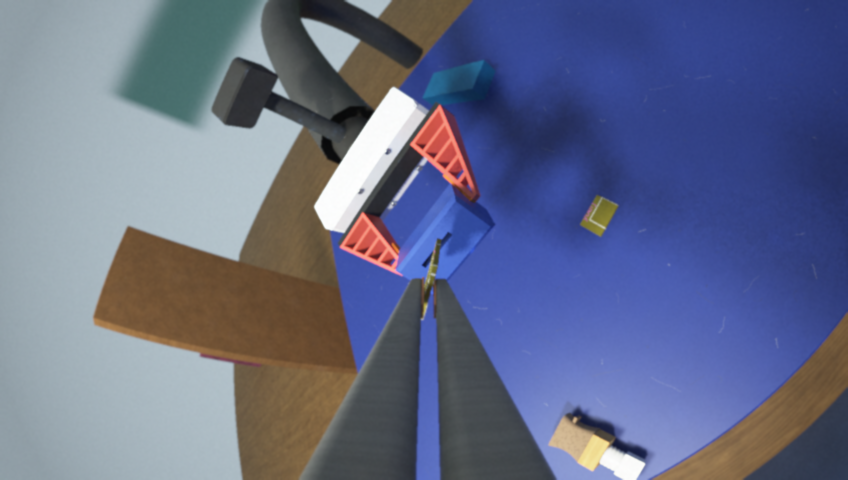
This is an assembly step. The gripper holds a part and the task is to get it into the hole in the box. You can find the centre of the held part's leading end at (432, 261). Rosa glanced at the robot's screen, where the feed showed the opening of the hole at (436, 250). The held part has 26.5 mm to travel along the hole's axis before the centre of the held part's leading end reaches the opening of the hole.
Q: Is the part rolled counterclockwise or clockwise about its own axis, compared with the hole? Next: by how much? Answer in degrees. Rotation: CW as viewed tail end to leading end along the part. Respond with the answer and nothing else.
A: counterclockwise, 23°
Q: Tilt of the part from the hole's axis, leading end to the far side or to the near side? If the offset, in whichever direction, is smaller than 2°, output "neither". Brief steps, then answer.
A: Leading end at (432, 261)
30 mm back along its center line: (428, 291)
If it were straight, that would be at (433, 295)
The difference has a component of 3.9 px to the near side
At about 2.22 px/mm, that's 3.9 / 2.22 = 1.8 mm
Its tail end leans asin(1.8 / 30) = 3° that way, so its leading end points to the far side
=> far side
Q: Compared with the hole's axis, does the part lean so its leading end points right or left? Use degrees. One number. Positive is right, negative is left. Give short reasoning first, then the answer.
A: Leading end at (432, 261)
30 mm back along its center line: (428, 291)
If it were straight, that would be at (433, 295)
The difference has a component of 5.4 px left
At about 2.6 px/mm, that's 5.4 / 2.6 = 2.1 mm
Its tail end leans asin(2.1 / 30) = 4° that way, so its leading end points right
=> 4
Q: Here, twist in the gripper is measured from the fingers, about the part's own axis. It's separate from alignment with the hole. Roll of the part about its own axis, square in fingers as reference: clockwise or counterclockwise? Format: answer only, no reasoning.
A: clockwise
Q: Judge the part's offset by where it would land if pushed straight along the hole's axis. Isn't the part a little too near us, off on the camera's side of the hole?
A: Yes
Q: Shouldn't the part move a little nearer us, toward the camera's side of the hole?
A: No
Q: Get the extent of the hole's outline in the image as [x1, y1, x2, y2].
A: [421, 231, 452, 268]
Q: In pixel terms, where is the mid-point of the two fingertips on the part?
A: (428, 283)
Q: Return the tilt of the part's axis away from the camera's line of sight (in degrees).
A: 22°
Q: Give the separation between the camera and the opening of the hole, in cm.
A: 18.0 cm
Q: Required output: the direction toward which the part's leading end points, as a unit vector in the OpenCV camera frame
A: [0.07, -0.31, 0.95]
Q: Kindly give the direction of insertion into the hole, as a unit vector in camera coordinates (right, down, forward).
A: [0.00, -0.37, 0.93]
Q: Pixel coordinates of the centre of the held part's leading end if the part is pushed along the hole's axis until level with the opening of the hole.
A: (432, 240)
